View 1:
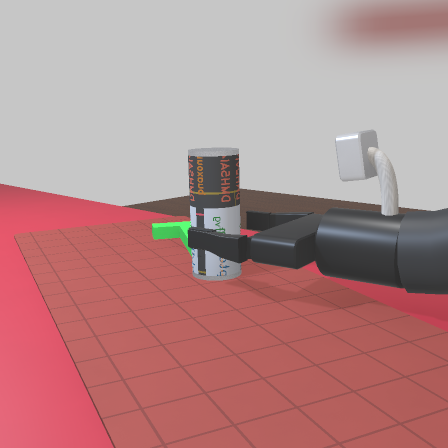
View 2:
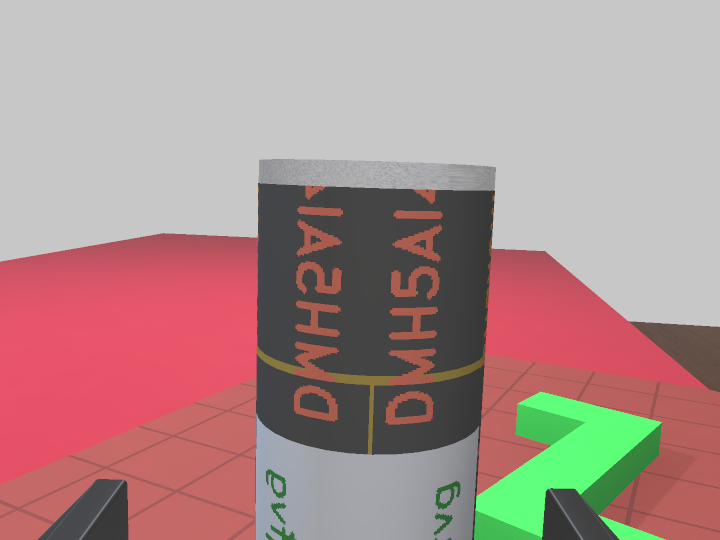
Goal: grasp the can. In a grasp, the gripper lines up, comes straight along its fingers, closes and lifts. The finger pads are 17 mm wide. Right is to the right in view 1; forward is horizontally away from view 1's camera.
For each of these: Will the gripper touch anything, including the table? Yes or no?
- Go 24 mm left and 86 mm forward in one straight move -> Yes
